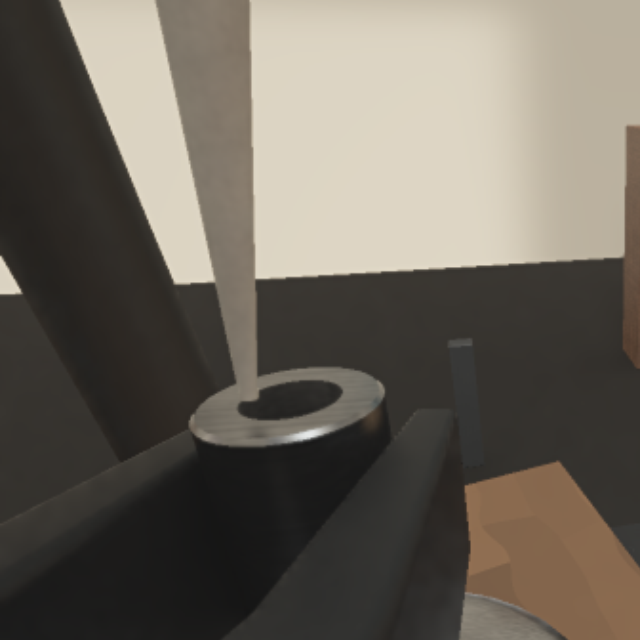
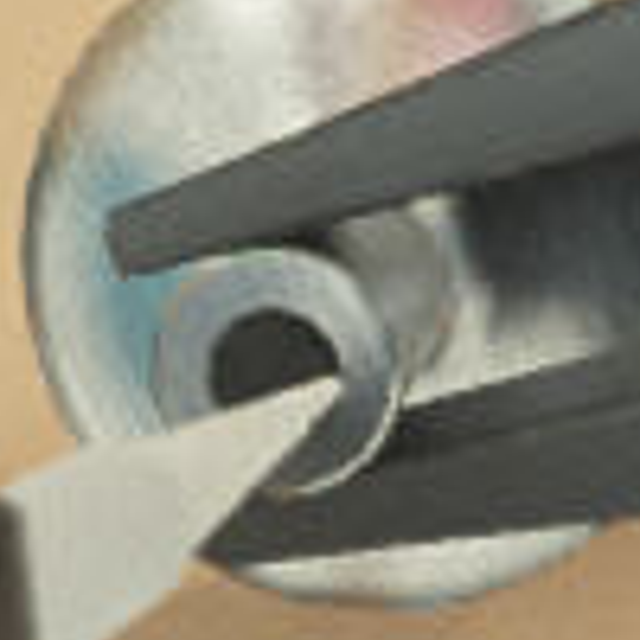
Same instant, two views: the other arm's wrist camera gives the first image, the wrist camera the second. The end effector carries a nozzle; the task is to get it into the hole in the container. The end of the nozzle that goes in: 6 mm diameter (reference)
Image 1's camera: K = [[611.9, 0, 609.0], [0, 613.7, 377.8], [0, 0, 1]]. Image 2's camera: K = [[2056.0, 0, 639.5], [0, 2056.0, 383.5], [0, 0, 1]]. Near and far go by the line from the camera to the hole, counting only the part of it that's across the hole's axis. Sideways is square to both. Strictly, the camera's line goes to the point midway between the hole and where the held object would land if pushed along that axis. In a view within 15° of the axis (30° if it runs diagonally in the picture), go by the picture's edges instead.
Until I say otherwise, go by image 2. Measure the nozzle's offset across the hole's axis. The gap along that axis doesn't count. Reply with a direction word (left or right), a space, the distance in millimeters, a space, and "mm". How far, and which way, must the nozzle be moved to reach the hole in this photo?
left 4 mm

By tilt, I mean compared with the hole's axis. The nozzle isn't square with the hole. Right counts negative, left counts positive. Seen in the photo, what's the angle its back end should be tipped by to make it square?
-8.1°
